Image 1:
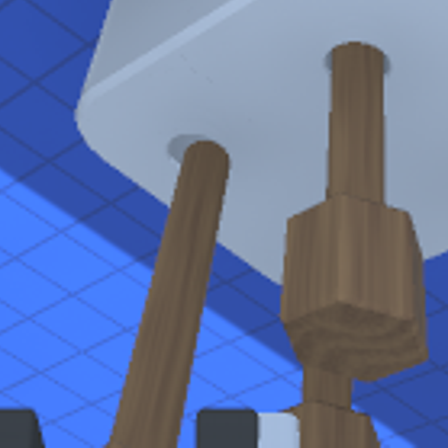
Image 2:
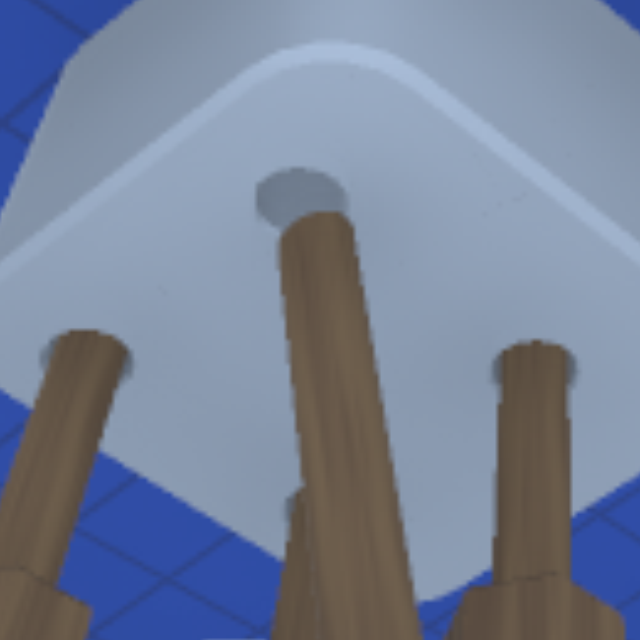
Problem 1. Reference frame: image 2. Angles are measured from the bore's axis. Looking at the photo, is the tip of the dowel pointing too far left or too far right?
It's pointing too far left.

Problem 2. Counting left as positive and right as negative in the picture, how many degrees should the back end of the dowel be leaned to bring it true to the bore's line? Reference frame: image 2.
16°

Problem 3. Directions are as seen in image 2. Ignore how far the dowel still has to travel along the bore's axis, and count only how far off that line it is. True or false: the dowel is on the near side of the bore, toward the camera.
False

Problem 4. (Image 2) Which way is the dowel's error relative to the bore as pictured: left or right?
Right
